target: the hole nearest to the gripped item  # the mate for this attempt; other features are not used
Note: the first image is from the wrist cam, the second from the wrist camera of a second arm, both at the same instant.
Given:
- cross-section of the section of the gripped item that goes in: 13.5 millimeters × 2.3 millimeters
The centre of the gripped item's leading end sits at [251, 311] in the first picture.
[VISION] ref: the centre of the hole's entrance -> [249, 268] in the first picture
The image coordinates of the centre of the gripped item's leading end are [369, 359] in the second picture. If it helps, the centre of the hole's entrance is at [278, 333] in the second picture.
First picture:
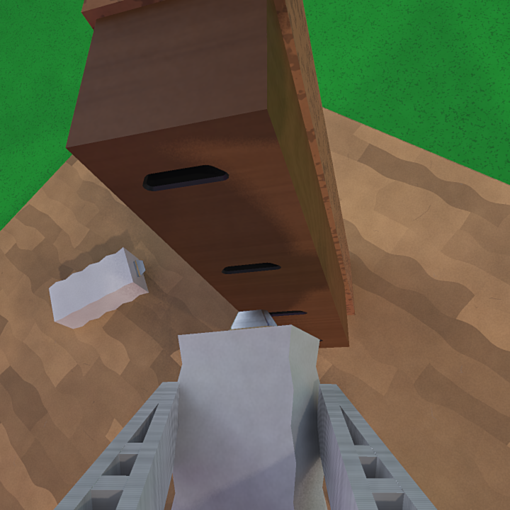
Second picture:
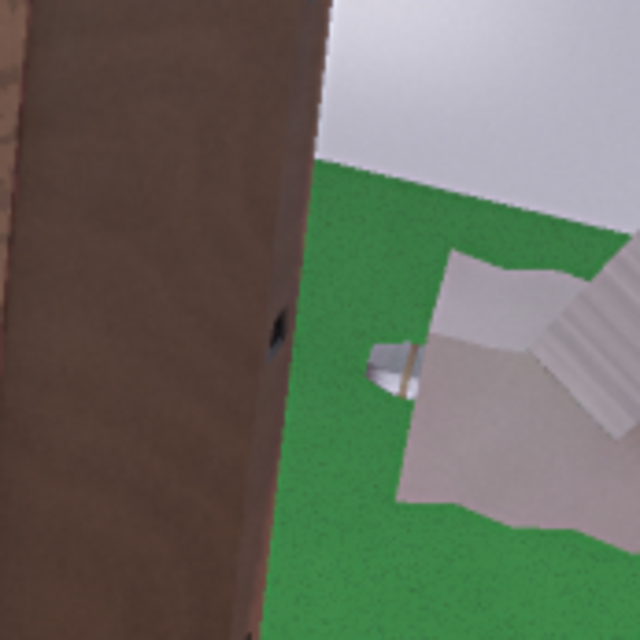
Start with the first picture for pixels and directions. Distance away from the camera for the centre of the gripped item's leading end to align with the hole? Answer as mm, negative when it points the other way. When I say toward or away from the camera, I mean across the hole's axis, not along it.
-2

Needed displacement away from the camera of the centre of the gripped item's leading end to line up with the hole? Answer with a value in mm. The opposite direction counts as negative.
-2

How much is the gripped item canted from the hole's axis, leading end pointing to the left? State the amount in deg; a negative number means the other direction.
1

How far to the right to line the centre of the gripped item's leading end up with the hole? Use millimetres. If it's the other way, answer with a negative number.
0

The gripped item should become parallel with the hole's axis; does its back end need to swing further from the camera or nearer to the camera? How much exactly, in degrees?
4° nearer

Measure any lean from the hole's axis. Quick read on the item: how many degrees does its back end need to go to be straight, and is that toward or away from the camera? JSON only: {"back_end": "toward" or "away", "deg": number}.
{"back_end": "toward", "deg": 4}

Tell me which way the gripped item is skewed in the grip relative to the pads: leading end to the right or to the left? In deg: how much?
1° left

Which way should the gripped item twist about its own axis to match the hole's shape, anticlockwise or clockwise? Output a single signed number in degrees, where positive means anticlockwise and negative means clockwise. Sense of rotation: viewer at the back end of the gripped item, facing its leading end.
-9
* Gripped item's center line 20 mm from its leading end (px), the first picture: [251, 393]
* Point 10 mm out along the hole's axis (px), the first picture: [249, 304]
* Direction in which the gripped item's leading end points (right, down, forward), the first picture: [0.00, -0.94, 0.35]
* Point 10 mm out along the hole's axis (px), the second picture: [360, 344]
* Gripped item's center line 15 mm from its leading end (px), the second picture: [493, 384]
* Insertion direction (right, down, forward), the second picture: [-0.98, -0.13, 0.15]
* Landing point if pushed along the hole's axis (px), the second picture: [277, 346]
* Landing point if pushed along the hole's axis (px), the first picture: [251, 270]

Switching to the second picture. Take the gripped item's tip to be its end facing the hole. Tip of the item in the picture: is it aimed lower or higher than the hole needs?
higher

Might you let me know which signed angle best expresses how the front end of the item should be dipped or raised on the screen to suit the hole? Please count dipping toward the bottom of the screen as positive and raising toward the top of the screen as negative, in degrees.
+4°

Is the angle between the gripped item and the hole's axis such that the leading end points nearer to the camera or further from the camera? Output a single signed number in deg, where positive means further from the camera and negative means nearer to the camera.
-1
